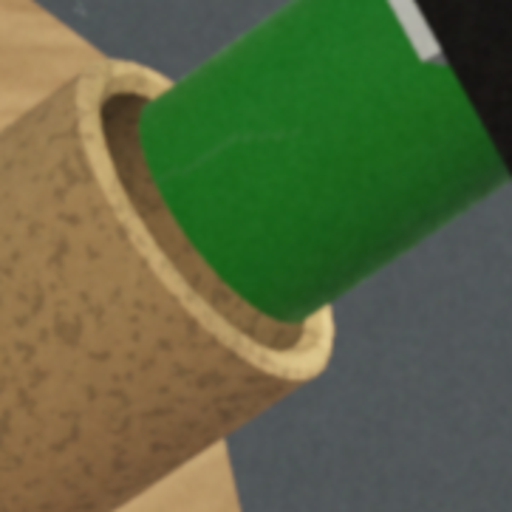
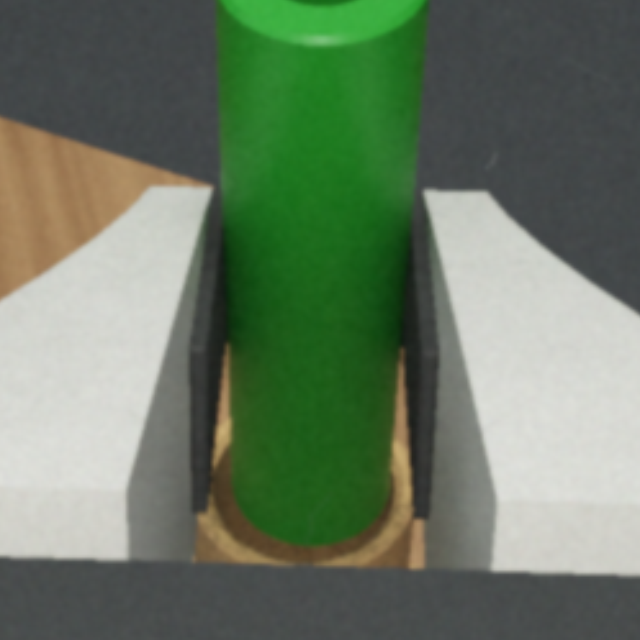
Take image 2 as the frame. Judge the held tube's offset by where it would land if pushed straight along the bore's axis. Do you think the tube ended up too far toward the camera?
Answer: Yes
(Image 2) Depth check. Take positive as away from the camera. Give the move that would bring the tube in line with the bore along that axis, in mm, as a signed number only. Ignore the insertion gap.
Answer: +1
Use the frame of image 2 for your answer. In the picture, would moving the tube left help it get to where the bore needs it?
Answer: Yes
